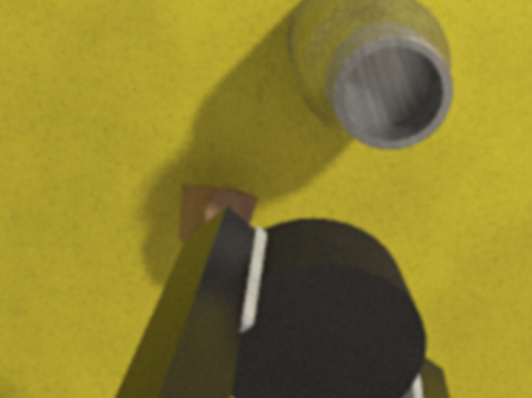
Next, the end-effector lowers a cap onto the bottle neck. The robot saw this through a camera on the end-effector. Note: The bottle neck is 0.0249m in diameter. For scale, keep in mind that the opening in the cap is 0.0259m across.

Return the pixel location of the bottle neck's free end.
(394, 94)
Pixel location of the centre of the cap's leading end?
(310, 298)
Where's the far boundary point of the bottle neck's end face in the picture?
(413, 144)
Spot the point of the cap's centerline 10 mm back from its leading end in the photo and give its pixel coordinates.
(316, 329)
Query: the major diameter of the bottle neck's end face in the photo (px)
117
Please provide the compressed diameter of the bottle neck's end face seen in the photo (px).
108
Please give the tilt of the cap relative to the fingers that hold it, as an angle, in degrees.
11
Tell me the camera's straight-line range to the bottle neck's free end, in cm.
18.4 cm
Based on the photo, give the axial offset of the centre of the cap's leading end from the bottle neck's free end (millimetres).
45.2
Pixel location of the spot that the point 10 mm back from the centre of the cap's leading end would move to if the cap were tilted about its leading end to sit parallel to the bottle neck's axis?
(316, 329)
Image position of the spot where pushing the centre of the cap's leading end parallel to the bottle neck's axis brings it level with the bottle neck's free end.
(289, 197)
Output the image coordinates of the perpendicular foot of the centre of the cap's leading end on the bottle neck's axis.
(447, 167)
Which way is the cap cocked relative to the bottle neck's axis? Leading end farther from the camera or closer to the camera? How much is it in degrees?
0 degrees
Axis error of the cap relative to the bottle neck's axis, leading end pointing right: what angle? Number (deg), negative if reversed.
0
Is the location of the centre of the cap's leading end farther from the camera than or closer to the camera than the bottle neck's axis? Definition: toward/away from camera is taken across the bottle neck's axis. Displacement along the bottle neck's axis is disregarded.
Farther
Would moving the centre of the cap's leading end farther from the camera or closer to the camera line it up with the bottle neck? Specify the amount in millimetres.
13.3 mm closer
